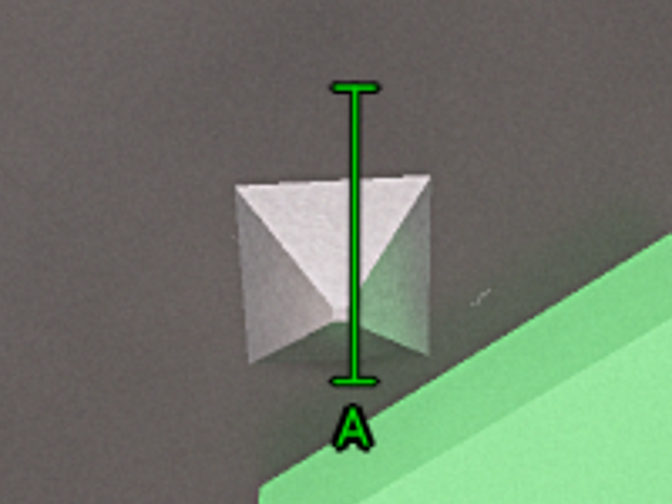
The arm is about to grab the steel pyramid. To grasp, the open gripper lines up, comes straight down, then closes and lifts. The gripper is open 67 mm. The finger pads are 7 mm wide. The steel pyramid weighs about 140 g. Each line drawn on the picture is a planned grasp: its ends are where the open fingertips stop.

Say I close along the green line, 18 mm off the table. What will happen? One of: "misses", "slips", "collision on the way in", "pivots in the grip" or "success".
slips
